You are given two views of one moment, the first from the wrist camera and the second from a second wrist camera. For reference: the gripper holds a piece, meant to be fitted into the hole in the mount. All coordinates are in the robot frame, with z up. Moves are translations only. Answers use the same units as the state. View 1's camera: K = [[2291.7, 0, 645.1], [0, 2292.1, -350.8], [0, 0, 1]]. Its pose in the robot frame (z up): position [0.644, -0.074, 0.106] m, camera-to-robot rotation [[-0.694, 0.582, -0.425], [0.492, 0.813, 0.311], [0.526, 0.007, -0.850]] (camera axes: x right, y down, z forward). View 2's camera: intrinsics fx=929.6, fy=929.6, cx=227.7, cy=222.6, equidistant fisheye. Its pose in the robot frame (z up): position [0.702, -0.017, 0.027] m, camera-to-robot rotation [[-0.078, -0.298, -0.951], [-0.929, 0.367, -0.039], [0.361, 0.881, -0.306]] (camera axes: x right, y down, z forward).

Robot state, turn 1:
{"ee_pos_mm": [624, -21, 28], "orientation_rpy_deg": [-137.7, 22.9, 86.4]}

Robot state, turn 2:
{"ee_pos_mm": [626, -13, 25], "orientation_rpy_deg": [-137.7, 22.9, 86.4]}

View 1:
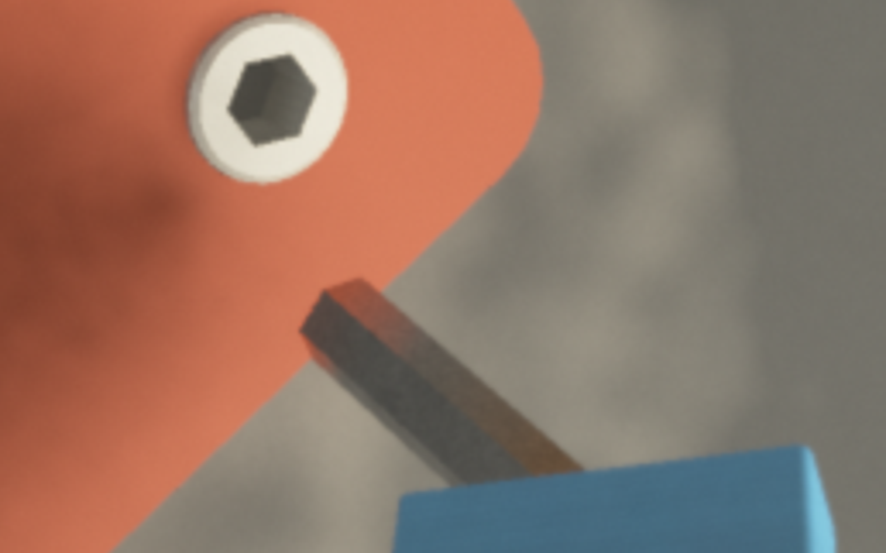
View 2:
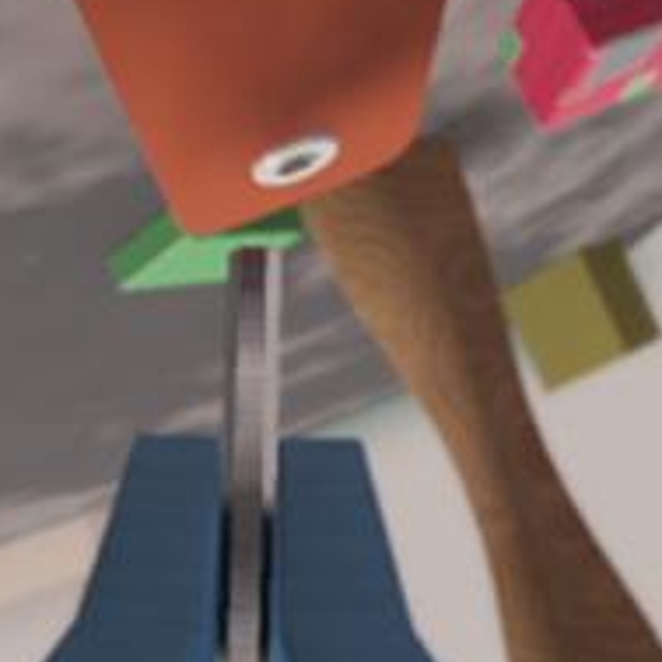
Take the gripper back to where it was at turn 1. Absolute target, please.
[624, -21, 28]
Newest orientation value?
[-137.7, 22.9, 86.4]
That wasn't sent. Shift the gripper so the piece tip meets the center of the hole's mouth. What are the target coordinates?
[621, -20, 17]
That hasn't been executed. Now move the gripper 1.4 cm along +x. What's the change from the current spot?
[14, 0, 0]
